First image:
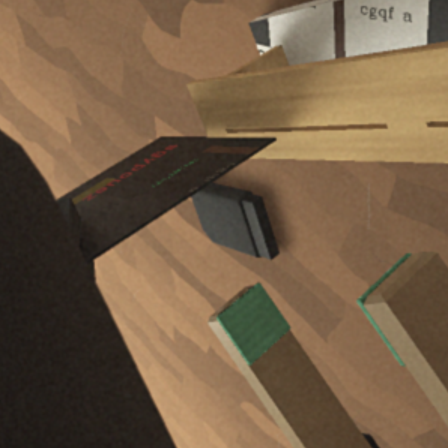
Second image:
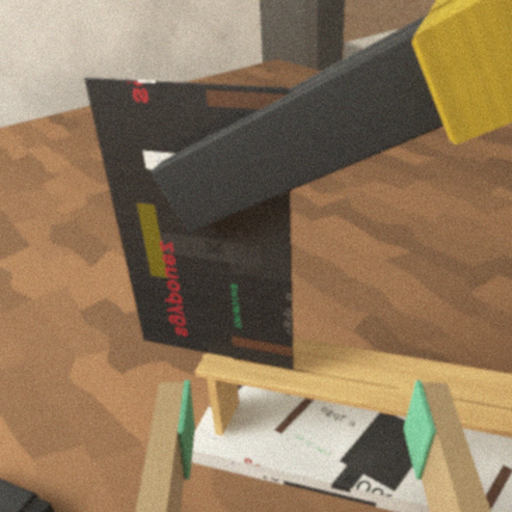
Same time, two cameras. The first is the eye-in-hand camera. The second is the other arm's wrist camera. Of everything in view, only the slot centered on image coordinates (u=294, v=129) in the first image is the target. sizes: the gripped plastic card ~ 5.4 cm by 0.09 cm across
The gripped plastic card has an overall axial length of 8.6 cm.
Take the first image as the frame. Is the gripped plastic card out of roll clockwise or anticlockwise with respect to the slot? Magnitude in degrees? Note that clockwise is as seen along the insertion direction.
clockwise, 1°

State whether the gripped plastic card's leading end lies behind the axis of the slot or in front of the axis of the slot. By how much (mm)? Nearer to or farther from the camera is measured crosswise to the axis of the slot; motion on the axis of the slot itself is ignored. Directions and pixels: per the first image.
behind, 31 mm

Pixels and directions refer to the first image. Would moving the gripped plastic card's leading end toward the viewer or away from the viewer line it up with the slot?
toward
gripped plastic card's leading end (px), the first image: (212, 137)
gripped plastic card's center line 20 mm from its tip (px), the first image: (161, 169)
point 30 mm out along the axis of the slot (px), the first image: (207, 186)
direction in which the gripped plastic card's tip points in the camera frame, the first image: [0.81, -0.49, 0.32]
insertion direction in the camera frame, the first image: [0.81, -0.50, 0.32]
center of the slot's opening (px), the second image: (312, 372)
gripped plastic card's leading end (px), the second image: (215, 354)
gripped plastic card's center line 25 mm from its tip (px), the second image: (207, 292)
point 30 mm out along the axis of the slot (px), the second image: (312, 296)
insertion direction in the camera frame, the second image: [0.06, 0.78, 0.63]
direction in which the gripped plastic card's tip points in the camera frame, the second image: [0.05, 0.78, 0.62]
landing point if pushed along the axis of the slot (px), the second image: (216, 357)
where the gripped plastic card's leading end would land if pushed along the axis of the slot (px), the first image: (216, 135)
